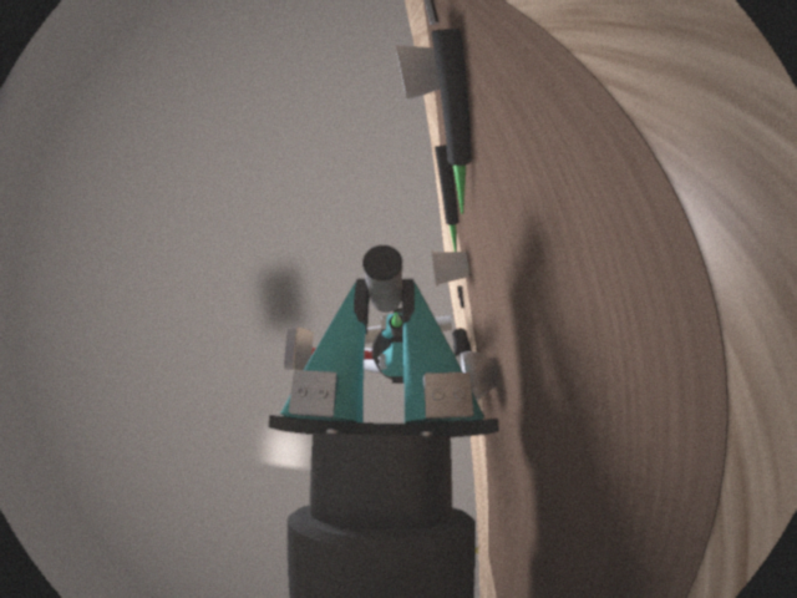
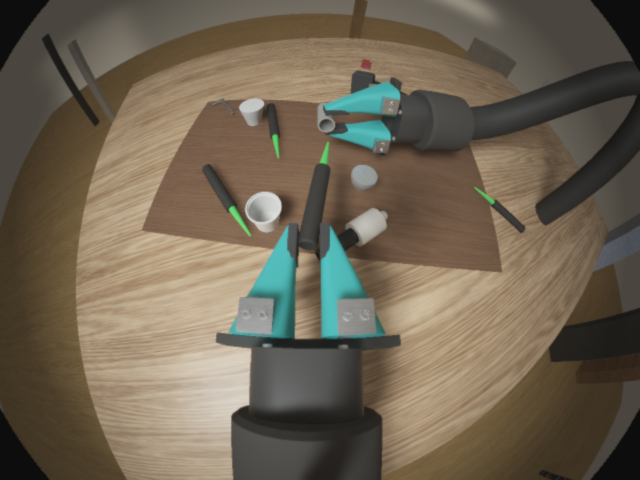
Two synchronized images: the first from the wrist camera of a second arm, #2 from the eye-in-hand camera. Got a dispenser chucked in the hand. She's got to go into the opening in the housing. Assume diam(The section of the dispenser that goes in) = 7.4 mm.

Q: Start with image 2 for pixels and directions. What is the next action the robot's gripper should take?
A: Tilt the dispenser's tail end 9° to the right, pivoting on its leading end. Shift the dispenser 5.2 mm toward the viewer. Then push it straight in.
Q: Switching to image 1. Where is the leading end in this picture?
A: (395, 313)
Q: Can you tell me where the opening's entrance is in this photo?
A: (386, 297)
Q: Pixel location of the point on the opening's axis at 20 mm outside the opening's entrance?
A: (387, 310)
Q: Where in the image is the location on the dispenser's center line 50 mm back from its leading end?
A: (397, 324)
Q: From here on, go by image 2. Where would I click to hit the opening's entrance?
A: (326, 125)
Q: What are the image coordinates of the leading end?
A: (328, 142)
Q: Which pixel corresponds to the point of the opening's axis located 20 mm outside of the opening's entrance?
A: (327, 135)
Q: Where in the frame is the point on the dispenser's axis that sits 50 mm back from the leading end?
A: (320, 178)
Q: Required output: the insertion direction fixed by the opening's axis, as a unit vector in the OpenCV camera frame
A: [-0.02, -0.85, 0.52]
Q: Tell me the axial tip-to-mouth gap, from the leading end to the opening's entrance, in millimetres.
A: 24.2 mm
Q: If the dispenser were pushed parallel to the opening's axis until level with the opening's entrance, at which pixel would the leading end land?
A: (327, 129)
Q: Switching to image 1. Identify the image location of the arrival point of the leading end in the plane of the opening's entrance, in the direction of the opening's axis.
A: (395, 299)
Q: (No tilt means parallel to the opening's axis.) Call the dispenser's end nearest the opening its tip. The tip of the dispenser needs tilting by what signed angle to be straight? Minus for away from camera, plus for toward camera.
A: -9°
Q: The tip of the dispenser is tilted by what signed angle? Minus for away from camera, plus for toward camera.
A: +9°
